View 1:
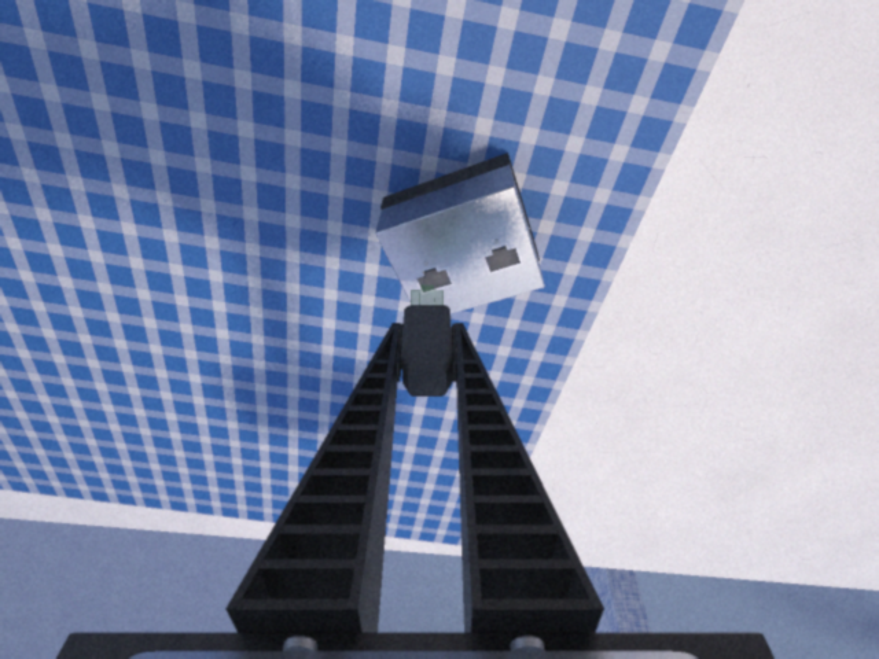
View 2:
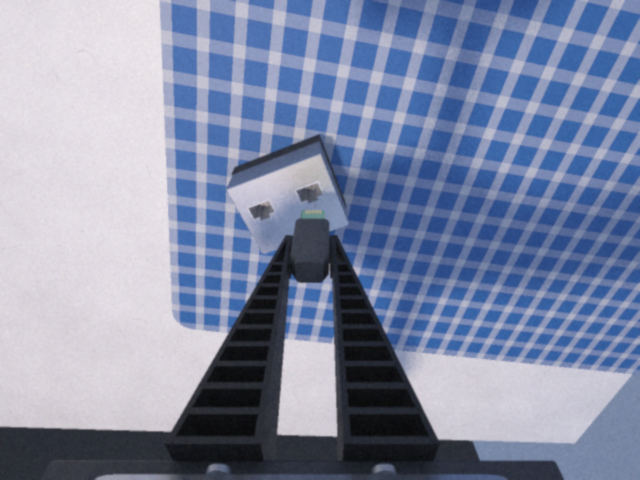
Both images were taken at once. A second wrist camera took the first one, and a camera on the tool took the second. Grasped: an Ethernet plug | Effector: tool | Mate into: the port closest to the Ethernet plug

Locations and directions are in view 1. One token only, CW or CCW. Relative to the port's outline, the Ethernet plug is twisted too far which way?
CW
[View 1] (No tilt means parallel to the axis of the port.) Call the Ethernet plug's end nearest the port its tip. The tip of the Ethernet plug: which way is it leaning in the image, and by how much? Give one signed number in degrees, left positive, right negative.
3°
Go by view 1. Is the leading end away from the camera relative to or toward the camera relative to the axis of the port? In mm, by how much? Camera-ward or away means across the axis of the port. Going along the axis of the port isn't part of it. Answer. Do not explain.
toward, 4.3 mm
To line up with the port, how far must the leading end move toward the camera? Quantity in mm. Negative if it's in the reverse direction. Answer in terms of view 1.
-4.3
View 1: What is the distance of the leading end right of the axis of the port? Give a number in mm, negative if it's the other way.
-2.2
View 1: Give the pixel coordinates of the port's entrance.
(434,281)
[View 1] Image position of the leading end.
(427,297)
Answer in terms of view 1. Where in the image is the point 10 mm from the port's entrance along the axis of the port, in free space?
(433,295)
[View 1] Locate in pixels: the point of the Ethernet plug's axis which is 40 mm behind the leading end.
(427,370)
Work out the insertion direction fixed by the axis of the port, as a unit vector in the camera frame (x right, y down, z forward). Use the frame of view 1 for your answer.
[0.03, -0.62, 0.78]
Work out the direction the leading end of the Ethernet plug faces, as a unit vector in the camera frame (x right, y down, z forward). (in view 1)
[-0.02, -0.61, 0.79]
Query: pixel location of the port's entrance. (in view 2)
(309,192)
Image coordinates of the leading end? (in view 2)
(313,215)
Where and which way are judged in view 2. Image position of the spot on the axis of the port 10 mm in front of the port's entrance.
(309,200)
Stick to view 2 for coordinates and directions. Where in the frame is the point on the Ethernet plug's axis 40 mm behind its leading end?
(310,263)
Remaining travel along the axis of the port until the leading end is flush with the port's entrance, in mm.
17.4 mm
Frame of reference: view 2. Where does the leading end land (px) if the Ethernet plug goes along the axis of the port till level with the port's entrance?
(313,200)
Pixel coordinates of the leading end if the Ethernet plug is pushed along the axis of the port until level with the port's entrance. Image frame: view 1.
(429,271)
